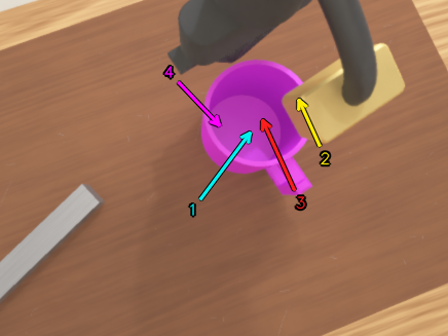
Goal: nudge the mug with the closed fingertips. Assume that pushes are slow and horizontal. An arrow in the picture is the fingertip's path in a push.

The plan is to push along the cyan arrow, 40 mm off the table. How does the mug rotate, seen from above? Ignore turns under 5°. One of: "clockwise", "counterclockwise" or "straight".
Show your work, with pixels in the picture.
The push goes from (200, 198) to (250, 133).
In the picture, it goes mostly up.
The center of mass is at (251, 130).
The push's line passes through the center of mass.
Pushing up, through the center of mass, slides it with almost no turn.
Answer: straight
